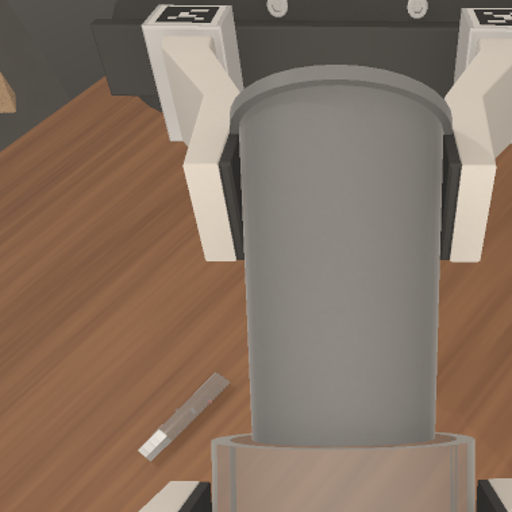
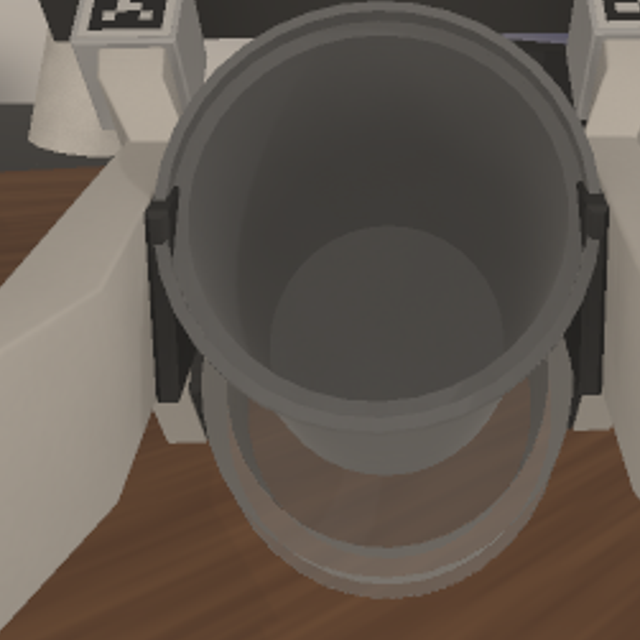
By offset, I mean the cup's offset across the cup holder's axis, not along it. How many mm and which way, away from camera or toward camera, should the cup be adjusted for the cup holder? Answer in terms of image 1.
3.3 mm away from the camera.
